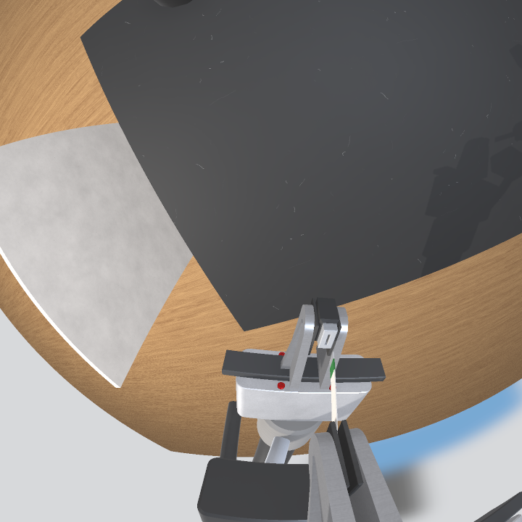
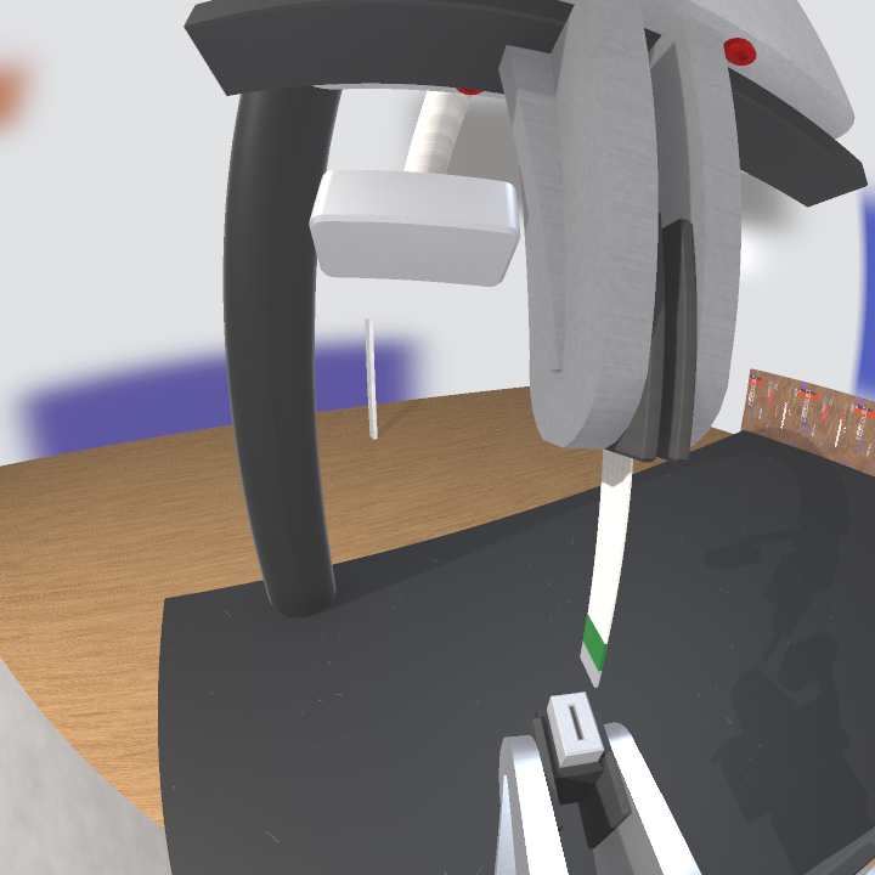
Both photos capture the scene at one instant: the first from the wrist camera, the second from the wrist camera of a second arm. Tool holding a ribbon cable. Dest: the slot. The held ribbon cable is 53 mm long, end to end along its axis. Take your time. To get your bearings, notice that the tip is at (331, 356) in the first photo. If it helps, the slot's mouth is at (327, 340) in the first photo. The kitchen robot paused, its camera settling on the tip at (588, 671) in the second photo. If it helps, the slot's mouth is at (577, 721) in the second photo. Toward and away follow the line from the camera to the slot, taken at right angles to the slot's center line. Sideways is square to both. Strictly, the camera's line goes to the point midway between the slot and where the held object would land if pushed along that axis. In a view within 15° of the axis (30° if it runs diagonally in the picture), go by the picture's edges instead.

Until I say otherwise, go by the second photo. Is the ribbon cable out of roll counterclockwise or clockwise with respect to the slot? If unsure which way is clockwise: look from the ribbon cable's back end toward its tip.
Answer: counterclockwise
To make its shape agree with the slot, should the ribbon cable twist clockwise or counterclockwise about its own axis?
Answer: clockwise
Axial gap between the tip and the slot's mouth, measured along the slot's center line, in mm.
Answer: 12.0 mm
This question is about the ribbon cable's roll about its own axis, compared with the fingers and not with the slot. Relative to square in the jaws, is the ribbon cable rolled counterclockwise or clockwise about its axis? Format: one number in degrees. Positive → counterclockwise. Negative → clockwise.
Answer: 0
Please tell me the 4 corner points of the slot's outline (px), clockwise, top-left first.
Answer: (569, 705), (575, 704), (584, 738), (579, 739)
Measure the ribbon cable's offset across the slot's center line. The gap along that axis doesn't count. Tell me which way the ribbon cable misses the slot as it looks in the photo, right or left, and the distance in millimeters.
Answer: Left, 1.3 millimeters
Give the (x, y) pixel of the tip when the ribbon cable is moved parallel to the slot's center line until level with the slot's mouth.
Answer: (573, 711)
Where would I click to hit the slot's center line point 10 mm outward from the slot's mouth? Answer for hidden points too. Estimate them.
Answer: (590, 689)
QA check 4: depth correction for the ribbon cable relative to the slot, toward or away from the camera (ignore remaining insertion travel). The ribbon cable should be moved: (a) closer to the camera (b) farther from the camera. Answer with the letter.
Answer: a
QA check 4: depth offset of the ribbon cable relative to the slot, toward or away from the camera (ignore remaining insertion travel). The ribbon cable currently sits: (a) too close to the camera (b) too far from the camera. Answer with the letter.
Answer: b
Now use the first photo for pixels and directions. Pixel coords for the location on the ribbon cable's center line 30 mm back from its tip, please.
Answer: (334, 415)
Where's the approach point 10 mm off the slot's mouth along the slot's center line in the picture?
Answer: (330, 356)
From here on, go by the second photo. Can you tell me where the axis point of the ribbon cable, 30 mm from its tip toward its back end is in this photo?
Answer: (613, 508)
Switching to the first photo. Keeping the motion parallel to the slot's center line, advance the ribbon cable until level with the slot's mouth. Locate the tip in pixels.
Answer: (328, 337)
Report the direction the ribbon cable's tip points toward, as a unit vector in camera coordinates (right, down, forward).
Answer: [0.15, -0.47, 0.87]
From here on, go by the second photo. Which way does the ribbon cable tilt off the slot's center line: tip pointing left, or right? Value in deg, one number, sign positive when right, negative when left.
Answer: 5
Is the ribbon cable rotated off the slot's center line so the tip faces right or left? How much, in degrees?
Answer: right, 5 degrees
